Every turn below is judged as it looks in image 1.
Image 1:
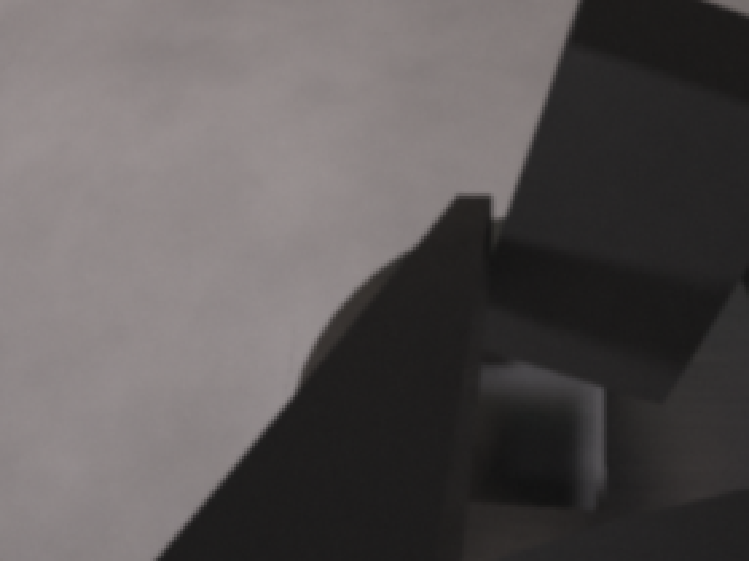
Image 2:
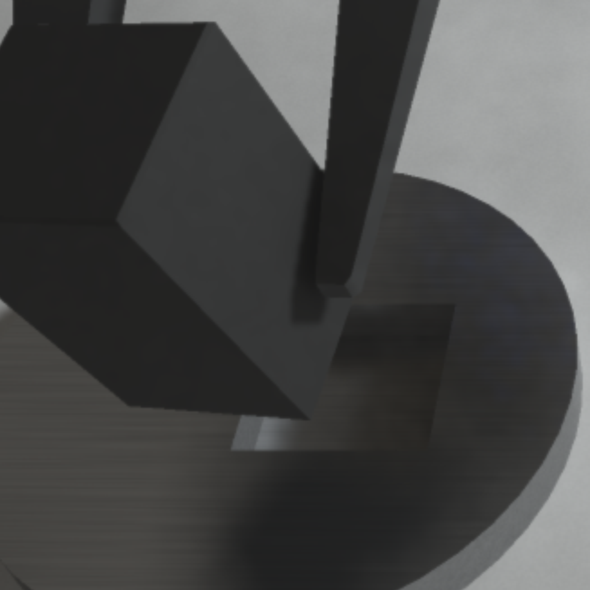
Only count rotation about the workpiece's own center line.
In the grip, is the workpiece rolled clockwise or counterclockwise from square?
clockwise
